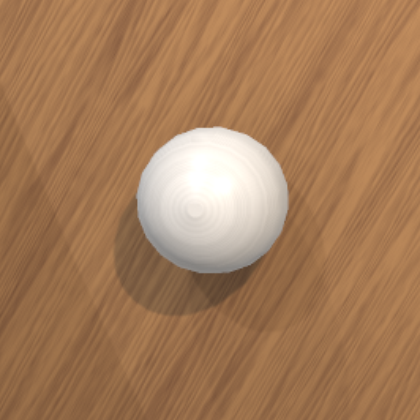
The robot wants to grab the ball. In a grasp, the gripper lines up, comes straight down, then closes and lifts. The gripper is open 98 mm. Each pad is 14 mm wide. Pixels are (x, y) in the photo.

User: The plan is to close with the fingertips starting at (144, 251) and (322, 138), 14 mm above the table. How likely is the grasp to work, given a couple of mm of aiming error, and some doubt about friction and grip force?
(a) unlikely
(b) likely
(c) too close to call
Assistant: b
